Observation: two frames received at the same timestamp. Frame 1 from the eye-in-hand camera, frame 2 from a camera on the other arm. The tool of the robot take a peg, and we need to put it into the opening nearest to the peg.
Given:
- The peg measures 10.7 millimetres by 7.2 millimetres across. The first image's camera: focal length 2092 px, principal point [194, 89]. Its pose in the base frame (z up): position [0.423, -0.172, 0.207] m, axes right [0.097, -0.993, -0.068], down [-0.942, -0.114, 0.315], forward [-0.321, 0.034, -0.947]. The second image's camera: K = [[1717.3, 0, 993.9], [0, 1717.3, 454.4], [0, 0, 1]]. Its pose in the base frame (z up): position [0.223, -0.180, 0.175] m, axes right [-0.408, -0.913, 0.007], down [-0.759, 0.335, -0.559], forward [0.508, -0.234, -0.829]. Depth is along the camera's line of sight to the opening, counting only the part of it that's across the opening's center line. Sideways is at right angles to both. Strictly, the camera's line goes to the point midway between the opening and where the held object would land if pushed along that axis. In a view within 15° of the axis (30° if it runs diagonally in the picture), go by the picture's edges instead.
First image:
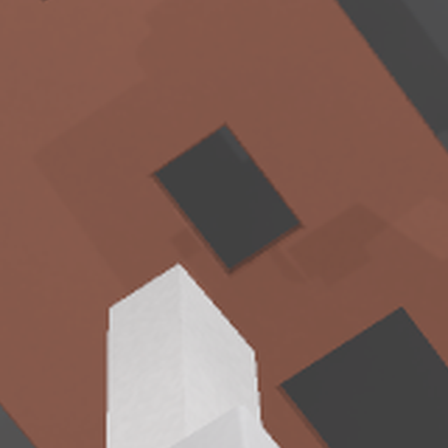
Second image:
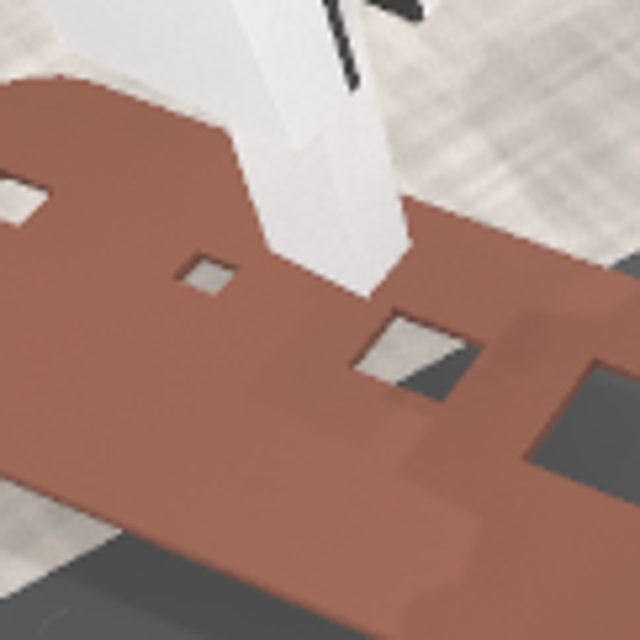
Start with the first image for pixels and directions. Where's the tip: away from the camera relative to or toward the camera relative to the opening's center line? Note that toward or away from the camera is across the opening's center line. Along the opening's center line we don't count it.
away

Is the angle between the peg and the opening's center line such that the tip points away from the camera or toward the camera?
toward

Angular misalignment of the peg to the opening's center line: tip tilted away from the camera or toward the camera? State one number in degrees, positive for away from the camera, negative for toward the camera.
-7

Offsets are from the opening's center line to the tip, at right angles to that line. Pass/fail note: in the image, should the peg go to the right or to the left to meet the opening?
To the right

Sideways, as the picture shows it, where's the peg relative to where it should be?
Too far left

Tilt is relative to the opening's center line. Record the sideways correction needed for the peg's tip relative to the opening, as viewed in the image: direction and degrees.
Right, 7°
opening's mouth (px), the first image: [226, 202]
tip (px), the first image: [182, 330]
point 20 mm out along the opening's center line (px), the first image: [213, 290]
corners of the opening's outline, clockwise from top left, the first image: [150, 177], [225, 126], [302, 227], [227, 276]
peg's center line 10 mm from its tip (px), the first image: [184, 400]
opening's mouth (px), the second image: [416, 353]
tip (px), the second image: [340, 248]
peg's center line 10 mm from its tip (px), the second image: [322, 183]
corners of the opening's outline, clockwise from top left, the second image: [393, 307], [486, 343], [441, 401], [346, 364]
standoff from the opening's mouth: 21.7 mm
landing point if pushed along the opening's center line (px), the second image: [403, 381]
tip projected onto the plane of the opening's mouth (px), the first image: [199, 230]
